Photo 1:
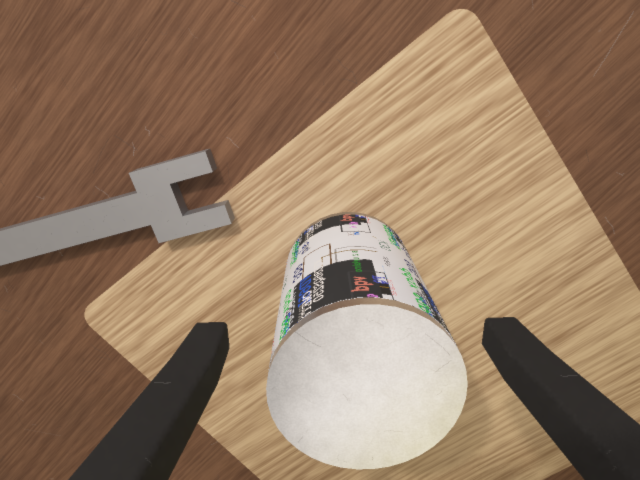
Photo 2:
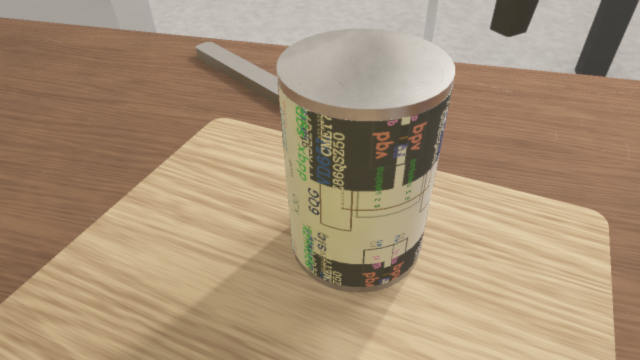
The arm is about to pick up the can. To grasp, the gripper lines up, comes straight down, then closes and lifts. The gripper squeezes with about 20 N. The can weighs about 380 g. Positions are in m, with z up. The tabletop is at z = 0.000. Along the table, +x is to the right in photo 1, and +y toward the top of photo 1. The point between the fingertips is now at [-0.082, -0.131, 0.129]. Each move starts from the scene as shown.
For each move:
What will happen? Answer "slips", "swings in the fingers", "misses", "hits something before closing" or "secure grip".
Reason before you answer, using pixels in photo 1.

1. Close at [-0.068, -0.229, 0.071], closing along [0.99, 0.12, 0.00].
Open fingertips: [293, 447] and [445, 432]
Their height above the table: 0.071 m
Way in: clear.
Between the pads: nothing. They close 0.019 m to the side of it.
Answer: misses

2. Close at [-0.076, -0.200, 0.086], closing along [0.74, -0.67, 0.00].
Open fingertips: [291, 367] and [415, 459]
Their height above the table: 0.086 m
Way in: a finger hits the can at [274, 385].
Answer: hits something before closing
